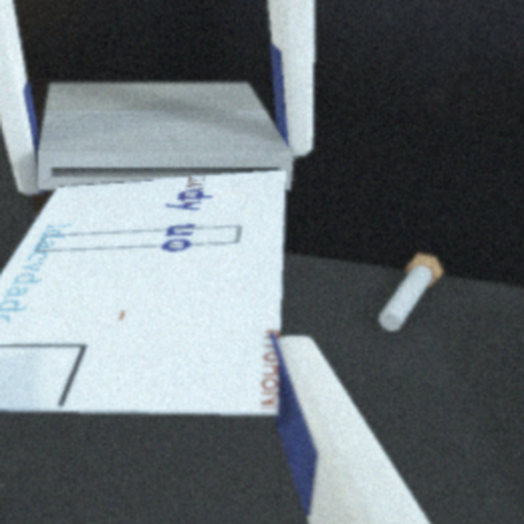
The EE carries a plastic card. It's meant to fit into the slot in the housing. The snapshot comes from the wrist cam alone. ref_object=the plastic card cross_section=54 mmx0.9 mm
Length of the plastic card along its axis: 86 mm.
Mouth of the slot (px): (164, 172)
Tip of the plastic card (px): (168, 179)
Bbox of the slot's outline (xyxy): [50, 167, 279, 177]
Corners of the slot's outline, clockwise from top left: (50, 167), (279, 167), (278, 177), (50, 177)
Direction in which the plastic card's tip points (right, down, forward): [0.23, -0.39, 0.89]
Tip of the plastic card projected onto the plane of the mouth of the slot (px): (165, 170)
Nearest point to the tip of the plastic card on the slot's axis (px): (166, 182)
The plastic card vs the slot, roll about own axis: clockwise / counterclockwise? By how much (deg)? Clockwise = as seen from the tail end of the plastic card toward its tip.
9° counterclockwise
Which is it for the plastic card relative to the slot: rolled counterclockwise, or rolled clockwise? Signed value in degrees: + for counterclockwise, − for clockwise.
9
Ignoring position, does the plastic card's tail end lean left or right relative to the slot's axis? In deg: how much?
13° left
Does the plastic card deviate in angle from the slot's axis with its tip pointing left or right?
Right
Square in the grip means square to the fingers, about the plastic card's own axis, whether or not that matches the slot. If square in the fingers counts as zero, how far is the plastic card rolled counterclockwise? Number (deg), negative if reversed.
10
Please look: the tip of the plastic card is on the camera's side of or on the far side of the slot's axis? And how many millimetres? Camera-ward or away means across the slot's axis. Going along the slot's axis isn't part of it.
0.5 mm to the camera's side
